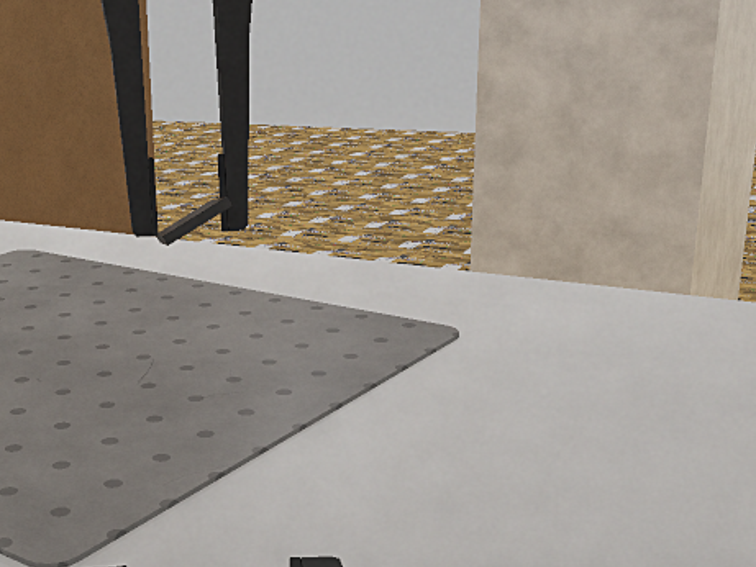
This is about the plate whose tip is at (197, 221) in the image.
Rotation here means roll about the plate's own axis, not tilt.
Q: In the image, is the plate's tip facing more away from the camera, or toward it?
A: toward
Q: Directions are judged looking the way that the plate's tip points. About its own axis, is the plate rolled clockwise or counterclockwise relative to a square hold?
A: clockwise
